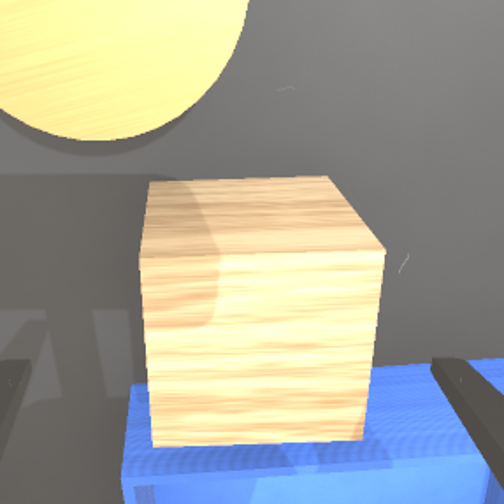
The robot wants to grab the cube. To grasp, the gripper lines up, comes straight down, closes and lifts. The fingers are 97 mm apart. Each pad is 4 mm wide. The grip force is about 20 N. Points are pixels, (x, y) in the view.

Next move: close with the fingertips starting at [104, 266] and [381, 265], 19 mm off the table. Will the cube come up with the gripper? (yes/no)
yes
